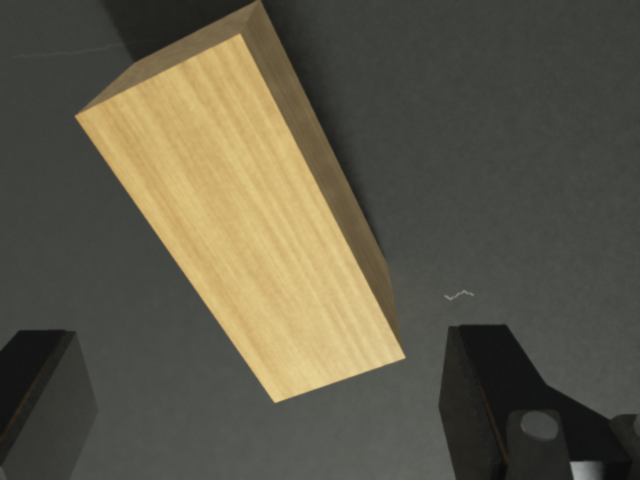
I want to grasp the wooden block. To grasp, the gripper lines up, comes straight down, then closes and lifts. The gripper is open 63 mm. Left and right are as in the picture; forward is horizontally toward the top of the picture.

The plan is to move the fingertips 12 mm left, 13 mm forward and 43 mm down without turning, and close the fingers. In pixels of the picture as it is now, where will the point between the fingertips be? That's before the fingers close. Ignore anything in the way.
(223, 196)

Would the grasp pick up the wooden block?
No

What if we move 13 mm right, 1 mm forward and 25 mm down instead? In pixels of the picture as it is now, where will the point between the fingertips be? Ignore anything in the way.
(334, 283)

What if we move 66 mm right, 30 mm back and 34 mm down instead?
(541, 360)

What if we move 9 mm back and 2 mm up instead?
(267, 412)
